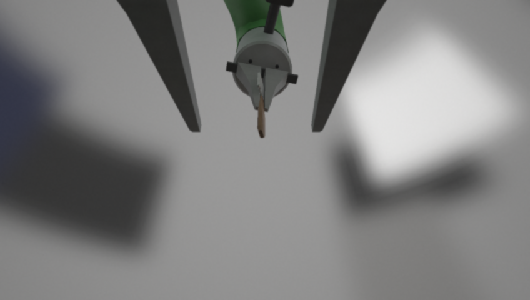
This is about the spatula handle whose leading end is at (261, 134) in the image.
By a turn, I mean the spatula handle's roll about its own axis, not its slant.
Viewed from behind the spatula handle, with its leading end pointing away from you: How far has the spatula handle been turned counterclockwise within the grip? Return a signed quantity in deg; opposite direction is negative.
-24
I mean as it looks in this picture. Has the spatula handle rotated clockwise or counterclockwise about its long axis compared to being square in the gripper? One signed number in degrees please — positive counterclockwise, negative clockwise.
24
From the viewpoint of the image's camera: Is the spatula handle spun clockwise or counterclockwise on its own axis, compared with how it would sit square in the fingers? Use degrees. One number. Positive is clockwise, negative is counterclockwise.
-24
